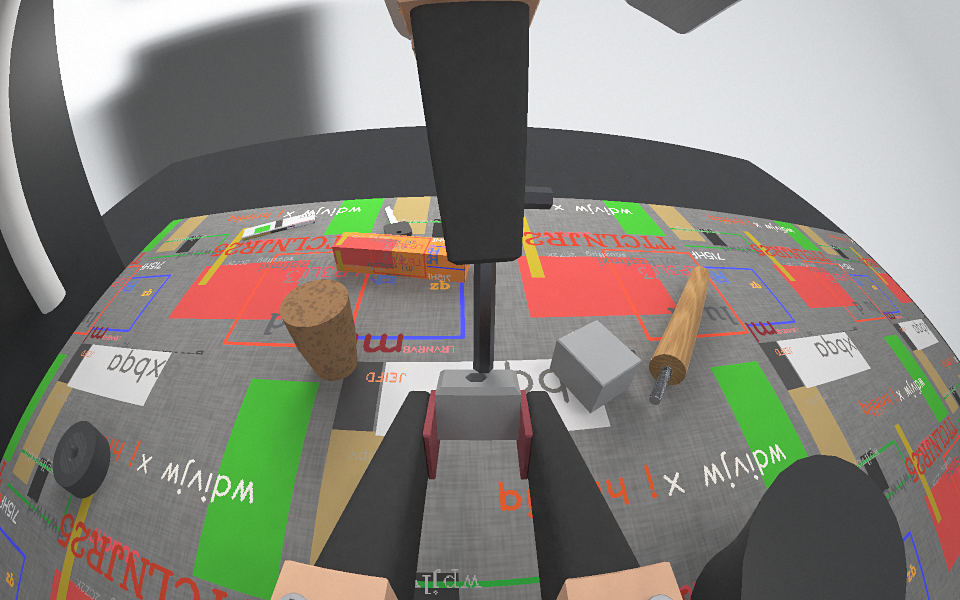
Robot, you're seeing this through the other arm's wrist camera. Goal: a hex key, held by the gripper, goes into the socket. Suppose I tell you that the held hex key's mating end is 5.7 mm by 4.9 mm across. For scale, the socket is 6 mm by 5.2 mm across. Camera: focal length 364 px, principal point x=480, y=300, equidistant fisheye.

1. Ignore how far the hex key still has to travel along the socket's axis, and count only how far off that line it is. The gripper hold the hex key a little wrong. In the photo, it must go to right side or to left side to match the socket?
Left side

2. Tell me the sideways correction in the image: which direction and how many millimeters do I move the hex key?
Left, 2.0 mm

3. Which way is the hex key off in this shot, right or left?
It's off to the right.

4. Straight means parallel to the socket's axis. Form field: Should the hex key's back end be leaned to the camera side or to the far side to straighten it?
The back end should be leaned 2.0° to the far side.

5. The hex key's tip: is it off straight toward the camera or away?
Away, by 2.0°.

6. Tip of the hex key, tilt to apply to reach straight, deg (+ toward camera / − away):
2.0°

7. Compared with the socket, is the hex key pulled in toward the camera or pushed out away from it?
Pushed out
